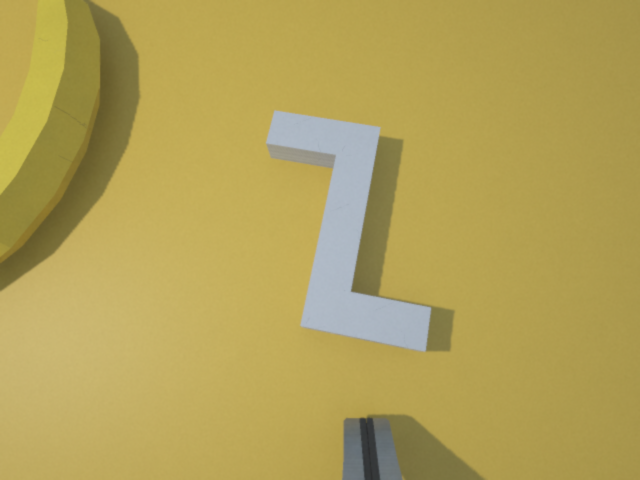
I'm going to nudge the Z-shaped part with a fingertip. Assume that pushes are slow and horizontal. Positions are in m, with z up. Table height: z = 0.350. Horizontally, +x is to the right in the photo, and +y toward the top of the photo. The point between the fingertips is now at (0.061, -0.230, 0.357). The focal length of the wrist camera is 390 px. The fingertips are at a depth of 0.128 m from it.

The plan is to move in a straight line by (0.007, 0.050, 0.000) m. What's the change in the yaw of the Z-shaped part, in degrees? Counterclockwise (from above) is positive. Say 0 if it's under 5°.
13

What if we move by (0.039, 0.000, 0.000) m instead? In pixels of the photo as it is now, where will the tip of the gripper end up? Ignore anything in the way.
(485, 422)

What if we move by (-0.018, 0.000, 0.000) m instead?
(311, 421)

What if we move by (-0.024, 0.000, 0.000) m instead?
(293, 421)
